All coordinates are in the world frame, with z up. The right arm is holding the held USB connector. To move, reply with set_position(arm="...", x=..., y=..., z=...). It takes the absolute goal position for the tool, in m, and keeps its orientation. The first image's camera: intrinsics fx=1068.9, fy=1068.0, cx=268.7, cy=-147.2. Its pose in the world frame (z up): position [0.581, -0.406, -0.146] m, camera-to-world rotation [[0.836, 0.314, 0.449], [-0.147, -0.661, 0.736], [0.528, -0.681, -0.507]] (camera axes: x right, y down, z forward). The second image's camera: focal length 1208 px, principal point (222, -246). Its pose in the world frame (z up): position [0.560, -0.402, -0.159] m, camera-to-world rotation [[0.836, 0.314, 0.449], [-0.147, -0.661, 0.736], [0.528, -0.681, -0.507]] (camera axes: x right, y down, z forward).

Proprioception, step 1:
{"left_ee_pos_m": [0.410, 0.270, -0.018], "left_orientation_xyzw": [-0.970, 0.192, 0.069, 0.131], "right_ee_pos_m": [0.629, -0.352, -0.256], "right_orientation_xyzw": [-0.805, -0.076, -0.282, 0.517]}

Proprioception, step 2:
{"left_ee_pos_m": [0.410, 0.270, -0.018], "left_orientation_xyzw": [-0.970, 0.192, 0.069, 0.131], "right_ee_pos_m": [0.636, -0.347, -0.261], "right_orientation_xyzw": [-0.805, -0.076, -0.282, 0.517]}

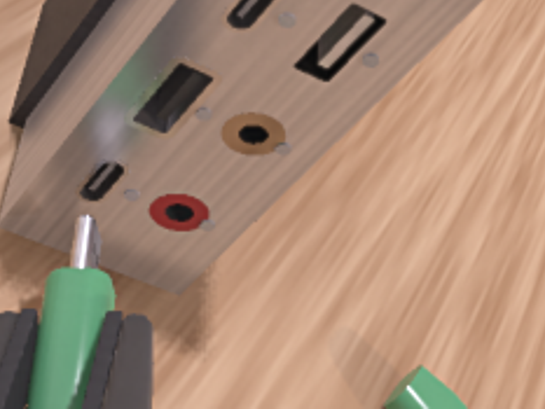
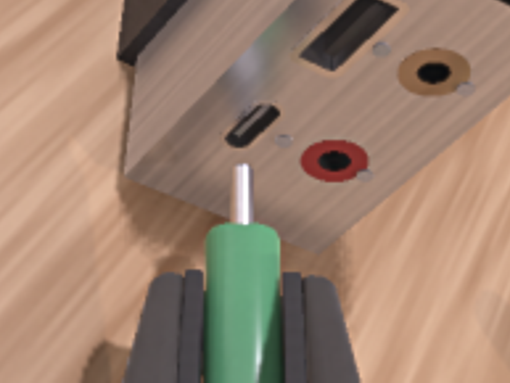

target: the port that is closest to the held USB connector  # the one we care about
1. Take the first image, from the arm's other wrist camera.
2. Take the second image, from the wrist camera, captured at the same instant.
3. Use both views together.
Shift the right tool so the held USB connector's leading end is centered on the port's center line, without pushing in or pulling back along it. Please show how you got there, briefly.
Now at [0.636, -0.347, -0.261]
Move by [-0.001, 0.000, 0.003]
x: 0.636 - 0.001 = 0.635
y: -0.347 + 0.000 = -0.347
z: -0.261 + 0.003 = -0.258
Answer: set_position(arm="right", x=0.635, y=-0.347, z=-0.258)

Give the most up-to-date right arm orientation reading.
[-0.805, -0.076, -0.282, 0.517]
